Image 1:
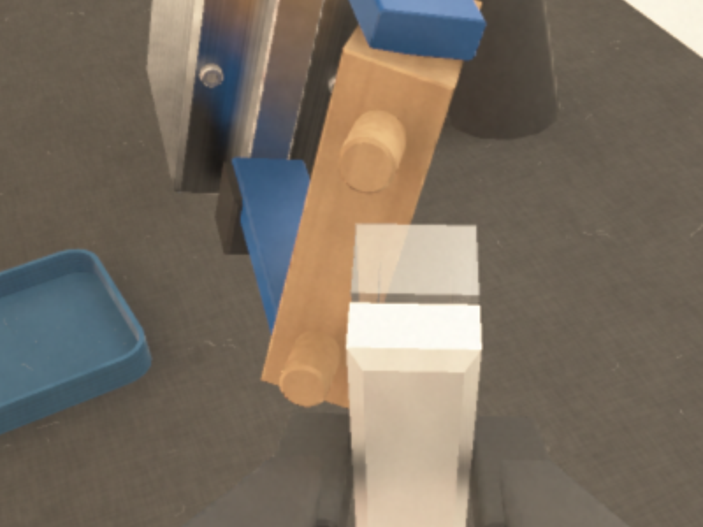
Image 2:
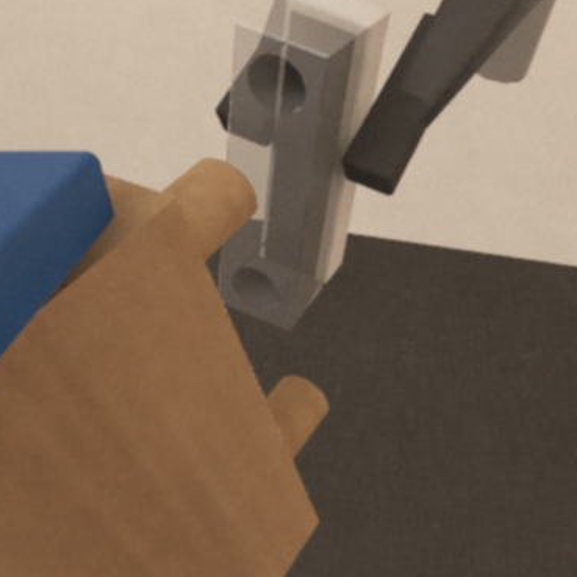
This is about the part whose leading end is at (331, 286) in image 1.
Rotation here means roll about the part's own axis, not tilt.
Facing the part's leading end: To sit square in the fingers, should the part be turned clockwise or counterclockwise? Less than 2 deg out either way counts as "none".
none
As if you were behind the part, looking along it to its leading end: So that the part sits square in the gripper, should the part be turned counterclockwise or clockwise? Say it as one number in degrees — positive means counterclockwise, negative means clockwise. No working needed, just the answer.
1
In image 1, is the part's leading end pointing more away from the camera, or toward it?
Toward
